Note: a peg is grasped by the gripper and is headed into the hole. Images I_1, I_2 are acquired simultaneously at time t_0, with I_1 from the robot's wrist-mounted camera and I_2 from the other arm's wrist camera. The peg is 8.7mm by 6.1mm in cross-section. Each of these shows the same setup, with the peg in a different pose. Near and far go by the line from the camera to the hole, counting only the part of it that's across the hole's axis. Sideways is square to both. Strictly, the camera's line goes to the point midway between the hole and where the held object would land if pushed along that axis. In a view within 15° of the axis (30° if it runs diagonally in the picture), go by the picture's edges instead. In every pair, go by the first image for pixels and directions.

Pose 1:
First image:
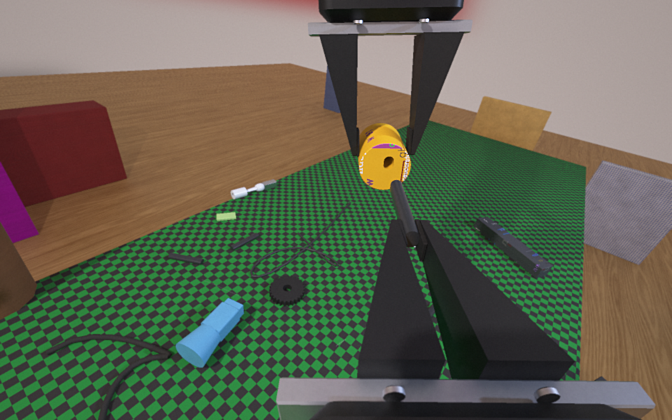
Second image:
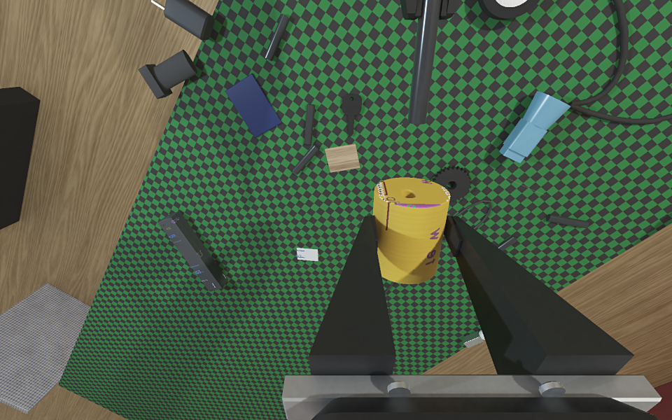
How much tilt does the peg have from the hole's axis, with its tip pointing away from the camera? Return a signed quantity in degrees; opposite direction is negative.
0
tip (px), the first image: (395, 186)
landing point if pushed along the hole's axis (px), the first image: (388, 163)

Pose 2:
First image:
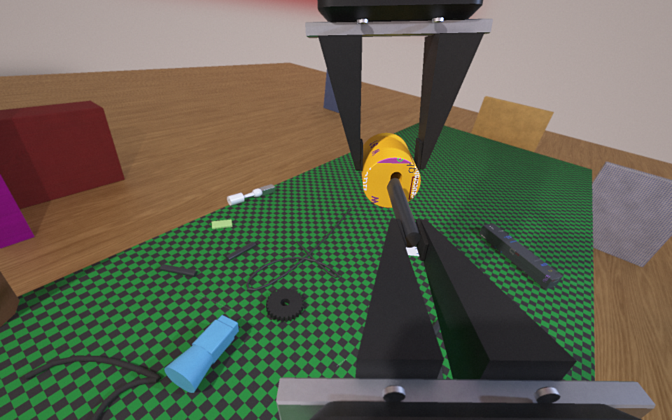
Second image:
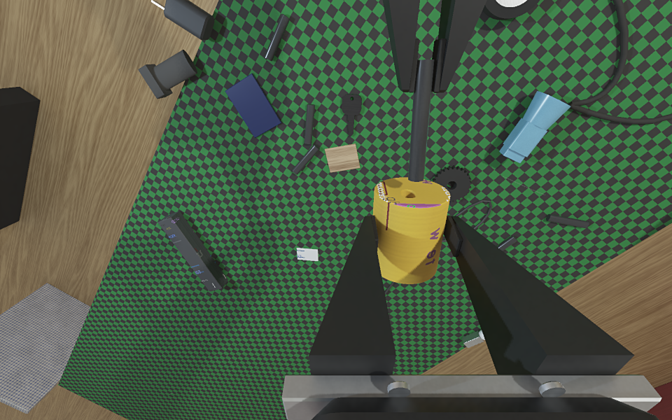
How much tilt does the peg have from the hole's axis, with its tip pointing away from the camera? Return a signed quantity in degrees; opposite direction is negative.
-2
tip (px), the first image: (393, 185)
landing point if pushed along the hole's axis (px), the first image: (391, 178)

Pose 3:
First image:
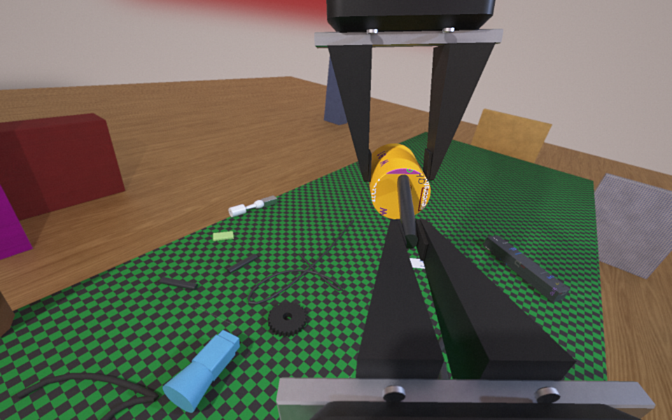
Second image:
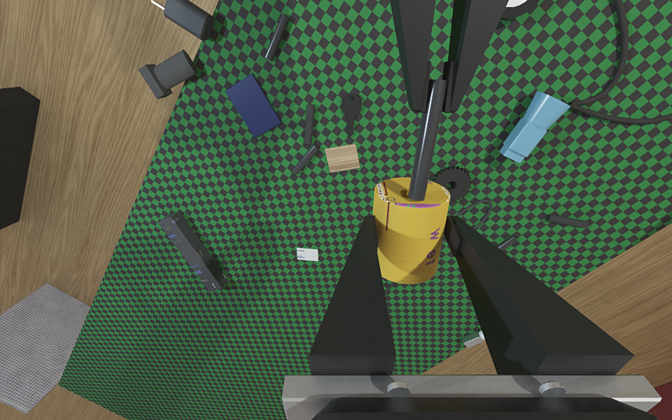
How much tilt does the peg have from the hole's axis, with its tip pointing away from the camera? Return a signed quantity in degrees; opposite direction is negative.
-6
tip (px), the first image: (402, 181)
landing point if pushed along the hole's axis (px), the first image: (402, 180)
